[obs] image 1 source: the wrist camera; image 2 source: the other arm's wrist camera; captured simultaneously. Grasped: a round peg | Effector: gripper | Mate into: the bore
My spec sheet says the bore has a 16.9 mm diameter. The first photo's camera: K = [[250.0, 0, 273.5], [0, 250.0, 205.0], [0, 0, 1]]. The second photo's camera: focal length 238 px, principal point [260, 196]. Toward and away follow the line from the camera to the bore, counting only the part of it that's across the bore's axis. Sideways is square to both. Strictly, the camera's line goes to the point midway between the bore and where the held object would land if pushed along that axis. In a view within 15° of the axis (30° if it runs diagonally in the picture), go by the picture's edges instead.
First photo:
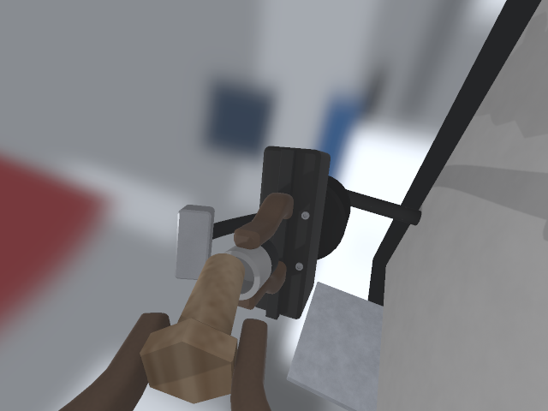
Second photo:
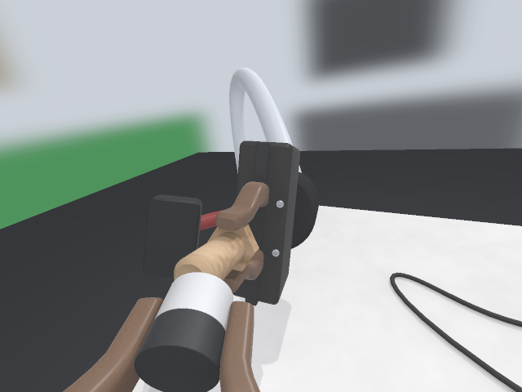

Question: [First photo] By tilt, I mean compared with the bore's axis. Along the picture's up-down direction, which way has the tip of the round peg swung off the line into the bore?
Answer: Upward

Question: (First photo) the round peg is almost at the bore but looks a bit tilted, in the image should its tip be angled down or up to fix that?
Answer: its tip should be angled down.

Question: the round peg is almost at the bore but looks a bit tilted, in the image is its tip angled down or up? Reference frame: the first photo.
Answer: its tip is angled up.

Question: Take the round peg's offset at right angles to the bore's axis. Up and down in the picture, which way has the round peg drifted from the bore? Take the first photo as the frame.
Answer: Up

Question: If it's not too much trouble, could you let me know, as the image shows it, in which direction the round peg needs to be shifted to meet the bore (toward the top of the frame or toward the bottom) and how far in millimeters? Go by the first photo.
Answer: Toward the bottom of the frame, 5.5 mm

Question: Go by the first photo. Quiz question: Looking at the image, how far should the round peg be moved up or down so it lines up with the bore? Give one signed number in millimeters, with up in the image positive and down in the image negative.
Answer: -5.5 mm

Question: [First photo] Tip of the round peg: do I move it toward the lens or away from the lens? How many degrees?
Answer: Toward the lens, 2°

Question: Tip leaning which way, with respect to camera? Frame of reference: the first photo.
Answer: Away from the camera.

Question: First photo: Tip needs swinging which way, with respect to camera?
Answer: Toward the camera.
